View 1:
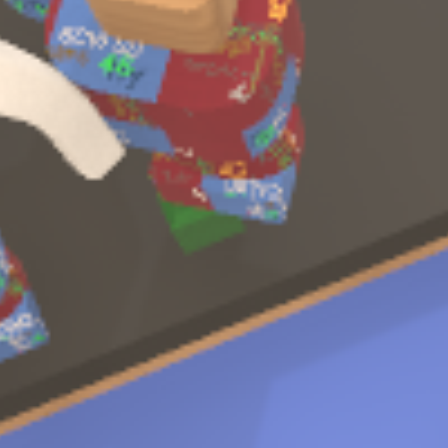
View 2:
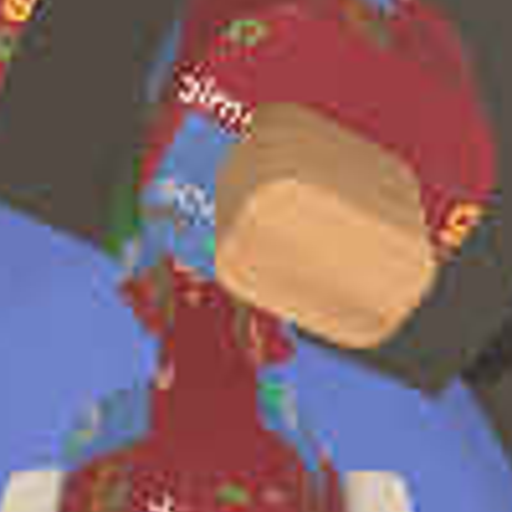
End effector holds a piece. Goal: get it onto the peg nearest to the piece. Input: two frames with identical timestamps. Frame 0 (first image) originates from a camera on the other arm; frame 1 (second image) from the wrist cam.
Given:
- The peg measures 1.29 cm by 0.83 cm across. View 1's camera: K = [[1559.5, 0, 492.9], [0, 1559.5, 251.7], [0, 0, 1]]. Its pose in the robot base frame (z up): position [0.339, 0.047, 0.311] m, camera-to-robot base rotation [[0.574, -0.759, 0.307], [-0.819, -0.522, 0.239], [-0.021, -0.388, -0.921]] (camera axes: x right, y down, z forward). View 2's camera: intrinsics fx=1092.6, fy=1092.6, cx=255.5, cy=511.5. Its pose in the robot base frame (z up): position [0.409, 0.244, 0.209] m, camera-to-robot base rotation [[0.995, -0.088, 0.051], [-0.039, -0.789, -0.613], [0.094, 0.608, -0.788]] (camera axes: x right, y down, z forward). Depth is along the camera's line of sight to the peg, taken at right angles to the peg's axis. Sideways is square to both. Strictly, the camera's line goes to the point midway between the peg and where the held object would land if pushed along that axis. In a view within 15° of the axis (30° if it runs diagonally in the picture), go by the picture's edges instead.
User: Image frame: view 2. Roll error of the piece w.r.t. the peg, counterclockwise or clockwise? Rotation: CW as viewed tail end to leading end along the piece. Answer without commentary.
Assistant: clockwise

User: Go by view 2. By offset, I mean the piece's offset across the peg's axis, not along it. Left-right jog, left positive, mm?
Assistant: 9.2 mm

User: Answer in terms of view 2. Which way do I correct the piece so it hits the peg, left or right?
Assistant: left

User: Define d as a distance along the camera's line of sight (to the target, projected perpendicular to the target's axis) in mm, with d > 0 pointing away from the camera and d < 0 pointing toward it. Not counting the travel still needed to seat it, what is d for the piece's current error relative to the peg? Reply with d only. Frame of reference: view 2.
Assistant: 1.6

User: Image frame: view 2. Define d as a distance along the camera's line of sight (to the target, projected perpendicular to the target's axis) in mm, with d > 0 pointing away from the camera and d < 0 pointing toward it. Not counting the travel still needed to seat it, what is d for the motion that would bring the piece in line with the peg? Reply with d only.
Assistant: -1.6

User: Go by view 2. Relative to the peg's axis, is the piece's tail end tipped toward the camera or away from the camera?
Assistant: toward

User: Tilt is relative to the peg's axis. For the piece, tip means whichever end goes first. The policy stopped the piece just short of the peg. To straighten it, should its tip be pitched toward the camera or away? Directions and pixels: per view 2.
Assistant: Its tip should be pitched toward the camera.

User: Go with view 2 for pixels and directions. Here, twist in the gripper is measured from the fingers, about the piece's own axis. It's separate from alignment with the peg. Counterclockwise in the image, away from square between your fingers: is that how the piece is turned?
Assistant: Yes

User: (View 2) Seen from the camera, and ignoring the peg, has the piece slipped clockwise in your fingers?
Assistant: No

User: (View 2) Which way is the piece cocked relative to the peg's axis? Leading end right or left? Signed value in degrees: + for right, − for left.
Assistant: -1
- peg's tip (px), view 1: [193, 195]
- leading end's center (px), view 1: [234, 165]
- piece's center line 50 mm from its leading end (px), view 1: [191, 60]
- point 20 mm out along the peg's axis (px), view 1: [178, 163]
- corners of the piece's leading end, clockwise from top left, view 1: [186, 107], [307, 131], [283, 225], [160, 200]
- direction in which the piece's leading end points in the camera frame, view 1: [-0.02, 0.28, 0.96]
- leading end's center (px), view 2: [209, 275]
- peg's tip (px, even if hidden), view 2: [152, 260]
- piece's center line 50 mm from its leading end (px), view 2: [207, 484]
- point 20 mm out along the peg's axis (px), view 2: [145, 335]
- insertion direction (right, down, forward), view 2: [-0.02, -0.72, 0.70]
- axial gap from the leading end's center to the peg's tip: 0.7 mm
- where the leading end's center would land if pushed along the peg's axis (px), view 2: [209, 273]
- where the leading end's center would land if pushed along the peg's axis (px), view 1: [234, 166]
